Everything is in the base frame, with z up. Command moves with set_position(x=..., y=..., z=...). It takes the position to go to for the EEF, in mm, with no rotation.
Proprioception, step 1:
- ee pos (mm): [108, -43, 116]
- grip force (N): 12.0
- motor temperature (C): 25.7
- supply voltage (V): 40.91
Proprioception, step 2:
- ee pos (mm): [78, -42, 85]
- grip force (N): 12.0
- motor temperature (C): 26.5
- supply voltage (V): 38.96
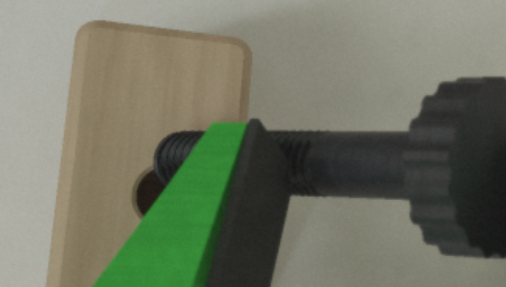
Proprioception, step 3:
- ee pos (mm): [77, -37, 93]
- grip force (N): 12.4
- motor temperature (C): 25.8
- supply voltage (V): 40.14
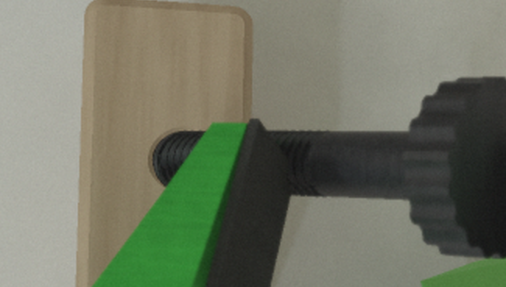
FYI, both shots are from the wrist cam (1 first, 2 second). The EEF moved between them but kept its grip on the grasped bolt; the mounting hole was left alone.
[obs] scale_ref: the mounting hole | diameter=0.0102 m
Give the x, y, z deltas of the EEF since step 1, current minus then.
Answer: [-31, 6, -23]
